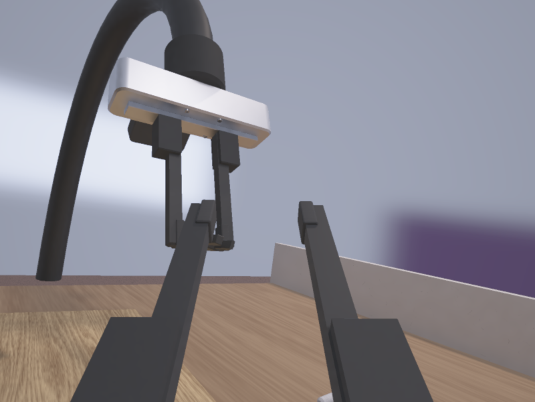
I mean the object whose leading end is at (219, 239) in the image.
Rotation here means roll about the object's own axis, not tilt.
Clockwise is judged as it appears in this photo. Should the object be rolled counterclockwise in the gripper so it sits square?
Yes
